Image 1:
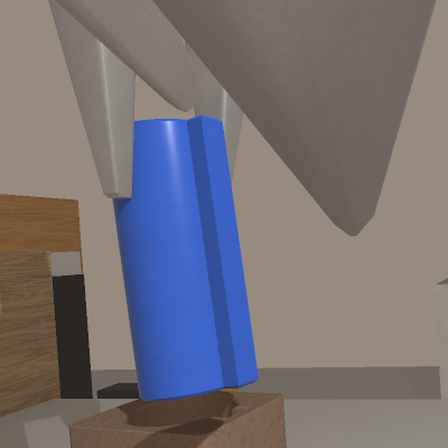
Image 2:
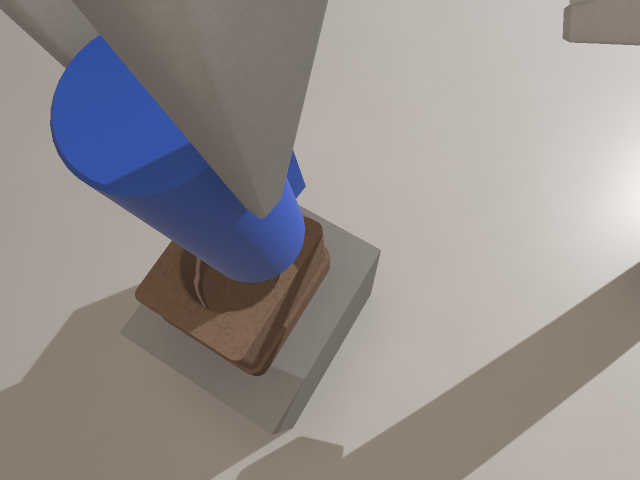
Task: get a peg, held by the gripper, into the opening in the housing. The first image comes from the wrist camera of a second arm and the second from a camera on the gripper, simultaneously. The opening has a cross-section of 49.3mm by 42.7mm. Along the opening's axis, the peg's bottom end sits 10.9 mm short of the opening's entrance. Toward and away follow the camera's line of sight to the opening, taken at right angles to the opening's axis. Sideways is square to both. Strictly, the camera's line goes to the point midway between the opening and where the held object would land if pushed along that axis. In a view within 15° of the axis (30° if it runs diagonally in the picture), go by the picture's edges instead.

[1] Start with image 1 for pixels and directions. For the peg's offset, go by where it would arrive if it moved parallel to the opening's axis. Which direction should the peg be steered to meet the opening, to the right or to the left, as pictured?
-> It should be steered to the left.
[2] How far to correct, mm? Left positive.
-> 6.2 mm
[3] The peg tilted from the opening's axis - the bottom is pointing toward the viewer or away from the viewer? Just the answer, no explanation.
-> toward
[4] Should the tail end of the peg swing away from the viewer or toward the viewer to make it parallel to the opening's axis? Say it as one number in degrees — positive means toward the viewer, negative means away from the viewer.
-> +3.8
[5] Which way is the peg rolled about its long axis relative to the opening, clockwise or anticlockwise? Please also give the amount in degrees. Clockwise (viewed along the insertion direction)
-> clockwise, 6.6°
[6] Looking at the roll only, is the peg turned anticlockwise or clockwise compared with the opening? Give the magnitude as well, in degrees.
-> clockwise, 6.6°
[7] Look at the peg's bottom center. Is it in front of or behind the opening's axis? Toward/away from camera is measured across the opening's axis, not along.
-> in front
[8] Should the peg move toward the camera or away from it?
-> away
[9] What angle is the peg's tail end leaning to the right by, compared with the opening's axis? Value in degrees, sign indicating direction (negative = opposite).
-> -3.7
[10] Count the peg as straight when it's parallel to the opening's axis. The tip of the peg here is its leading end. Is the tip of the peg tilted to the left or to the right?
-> The tip is tilted to the right.
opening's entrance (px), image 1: [182, 408]
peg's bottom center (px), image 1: [197, 387]
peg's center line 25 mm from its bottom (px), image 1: [188, 325]
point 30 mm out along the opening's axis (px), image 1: [177, 336]
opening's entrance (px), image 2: [229, 260]
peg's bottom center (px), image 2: [254, 232]
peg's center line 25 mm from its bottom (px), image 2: [238, 213]
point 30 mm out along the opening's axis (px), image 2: [212, 237]
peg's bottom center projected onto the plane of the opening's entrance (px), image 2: [258, 241]
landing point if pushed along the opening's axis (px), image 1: [198, 414]
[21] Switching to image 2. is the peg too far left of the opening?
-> no
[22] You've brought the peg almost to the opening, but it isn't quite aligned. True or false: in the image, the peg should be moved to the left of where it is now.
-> True
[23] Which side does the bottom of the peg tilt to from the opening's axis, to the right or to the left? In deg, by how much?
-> right, 4.8°
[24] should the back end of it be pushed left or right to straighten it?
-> right
